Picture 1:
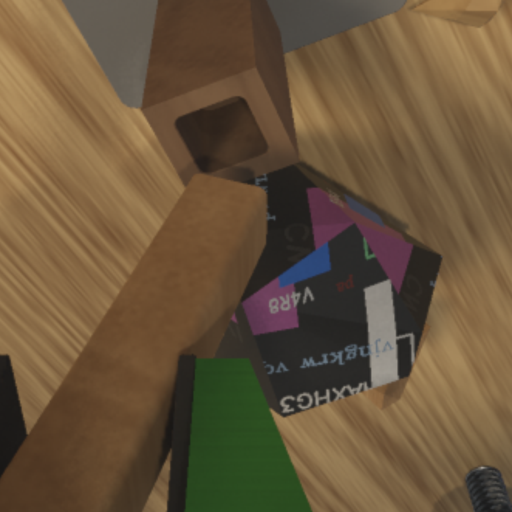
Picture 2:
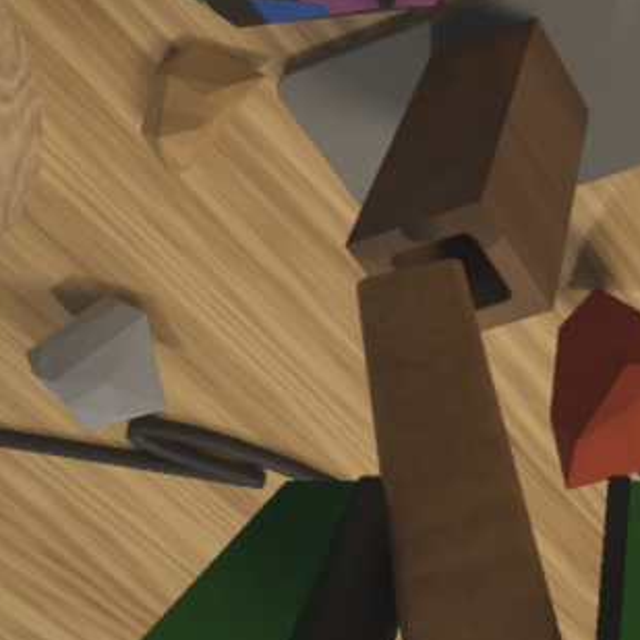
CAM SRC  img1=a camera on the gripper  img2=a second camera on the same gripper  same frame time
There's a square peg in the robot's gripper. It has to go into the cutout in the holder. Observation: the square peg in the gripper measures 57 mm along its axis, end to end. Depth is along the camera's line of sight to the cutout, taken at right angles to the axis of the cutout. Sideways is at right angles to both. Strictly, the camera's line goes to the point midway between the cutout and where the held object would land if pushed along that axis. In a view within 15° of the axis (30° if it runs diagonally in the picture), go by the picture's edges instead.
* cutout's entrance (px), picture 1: [222, 136]
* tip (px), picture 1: [229, 210]
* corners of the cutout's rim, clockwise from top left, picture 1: [172, 120], [242, 94], [271, 152], [203, 176]
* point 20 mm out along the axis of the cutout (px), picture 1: [223, 222]
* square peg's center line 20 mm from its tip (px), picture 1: [175, 310]
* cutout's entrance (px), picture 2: [450, 278]
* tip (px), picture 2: [415, 307]
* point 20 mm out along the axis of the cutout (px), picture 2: [411, 406]
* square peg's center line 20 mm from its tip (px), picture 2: [442, 441]
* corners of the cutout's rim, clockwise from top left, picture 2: [384, 258], [469, 231], [515, 298], [433, 323]
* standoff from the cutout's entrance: 10.9 mm
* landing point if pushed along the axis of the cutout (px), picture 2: [437, 243]
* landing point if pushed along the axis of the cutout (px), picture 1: [228, 166]

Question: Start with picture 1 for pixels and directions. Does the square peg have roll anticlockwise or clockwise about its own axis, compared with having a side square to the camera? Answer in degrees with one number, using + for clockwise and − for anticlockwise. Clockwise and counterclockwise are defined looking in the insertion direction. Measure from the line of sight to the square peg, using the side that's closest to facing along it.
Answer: -22

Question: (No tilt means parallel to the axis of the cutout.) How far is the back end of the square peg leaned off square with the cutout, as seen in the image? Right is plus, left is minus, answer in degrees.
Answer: -21°

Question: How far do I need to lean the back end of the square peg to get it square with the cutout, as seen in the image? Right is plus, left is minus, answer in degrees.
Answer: 21°

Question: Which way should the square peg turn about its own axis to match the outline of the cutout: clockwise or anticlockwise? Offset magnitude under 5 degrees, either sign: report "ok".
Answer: anticlockwise

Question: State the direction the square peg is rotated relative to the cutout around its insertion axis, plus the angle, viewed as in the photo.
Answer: clockwise, 23°

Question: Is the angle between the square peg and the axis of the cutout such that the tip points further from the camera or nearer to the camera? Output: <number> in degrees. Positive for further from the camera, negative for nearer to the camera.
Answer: -1

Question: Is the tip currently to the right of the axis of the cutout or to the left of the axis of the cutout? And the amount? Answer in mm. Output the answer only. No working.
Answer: 0.9 mm right

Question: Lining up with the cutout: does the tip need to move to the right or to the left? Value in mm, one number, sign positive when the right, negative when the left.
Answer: -0.9

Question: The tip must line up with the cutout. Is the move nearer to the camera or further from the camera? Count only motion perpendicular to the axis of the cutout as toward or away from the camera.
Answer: nearer

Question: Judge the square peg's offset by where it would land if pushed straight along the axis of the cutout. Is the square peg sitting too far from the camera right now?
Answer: Yes

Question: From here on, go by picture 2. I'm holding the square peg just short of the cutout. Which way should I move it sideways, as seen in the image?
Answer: Right.

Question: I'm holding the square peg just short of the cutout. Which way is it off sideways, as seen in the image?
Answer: Left.
